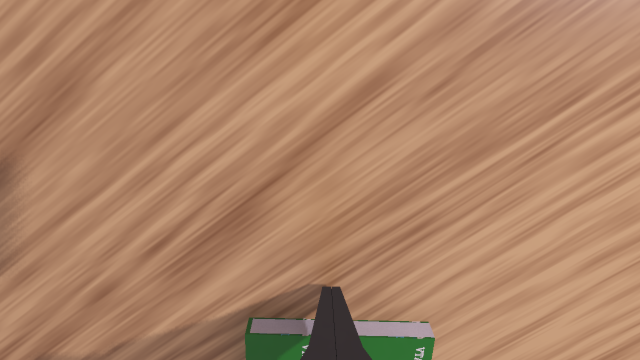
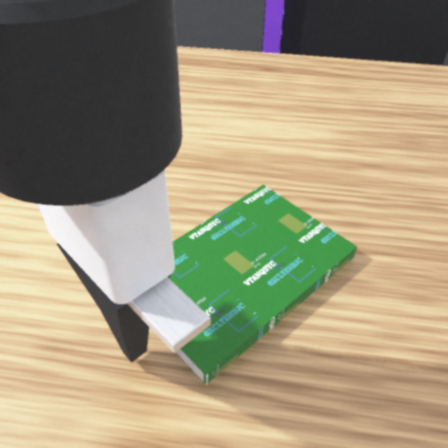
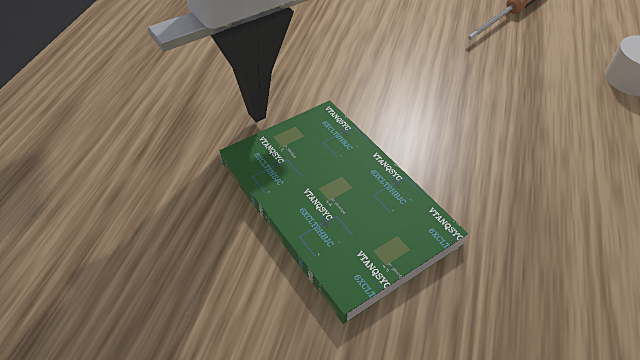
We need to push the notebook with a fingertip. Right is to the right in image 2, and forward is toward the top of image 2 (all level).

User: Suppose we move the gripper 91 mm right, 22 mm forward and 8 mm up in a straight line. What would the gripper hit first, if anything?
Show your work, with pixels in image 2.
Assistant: Path of the gripper's tip: [135, 353] to [296, 312]
Height above the table: 6 mm to 14 mm
After 16 mm, a finger hits the notebook at [166, 332].
Answer: The notebook
